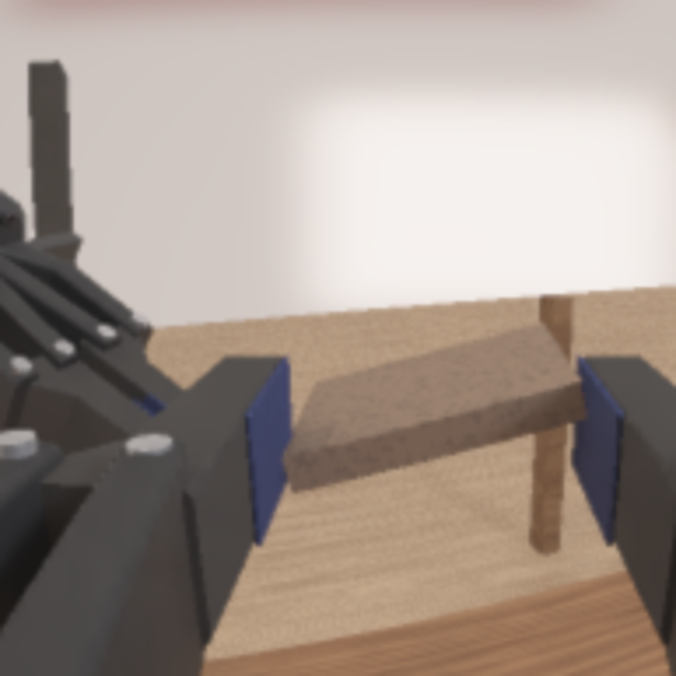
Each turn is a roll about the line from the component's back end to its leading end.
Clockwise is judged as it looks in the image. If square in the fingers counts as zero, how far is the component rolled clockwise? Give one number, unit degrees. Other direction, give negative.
-15
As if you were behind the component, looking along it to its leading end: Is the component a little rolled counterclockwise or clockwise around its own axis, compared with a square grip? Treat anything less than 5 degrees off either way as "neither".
Counterclockwise
